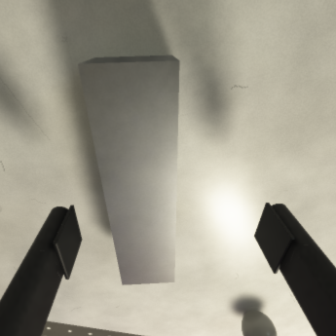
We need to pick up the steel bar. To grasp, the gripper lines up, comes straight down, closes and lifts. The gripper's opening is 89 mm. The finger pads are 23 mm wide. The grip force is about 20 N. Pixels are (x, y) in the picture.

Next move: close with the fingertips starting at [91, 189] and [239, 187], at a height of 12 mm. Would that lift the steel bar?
Yes
